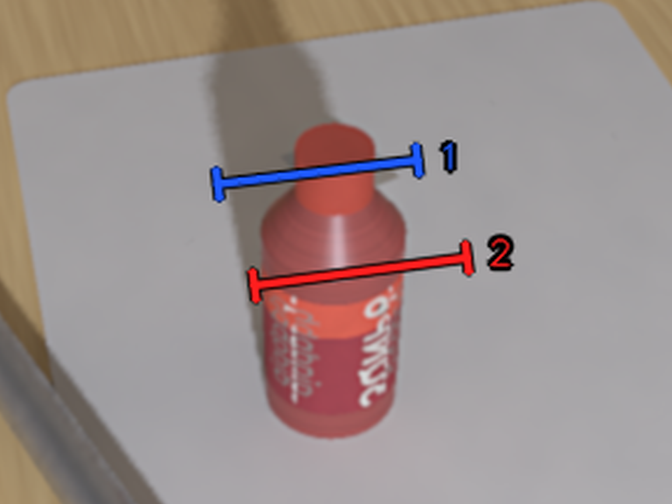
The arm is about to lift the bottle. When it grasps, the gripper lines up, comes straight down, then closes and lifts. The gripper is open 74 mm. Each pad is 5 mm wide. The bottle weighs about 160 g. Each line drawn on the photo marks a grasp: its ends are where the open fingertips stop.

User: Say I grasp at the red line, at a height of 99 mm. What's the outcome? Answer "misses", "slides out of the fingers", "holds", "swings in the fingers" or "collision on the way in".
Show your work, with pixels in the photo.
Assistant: Open fingertips: [254, 285] and [467, 257]
Way in: clear.
Between the pads: nothing. They close 15 mm to the side of it.
Answer: misses
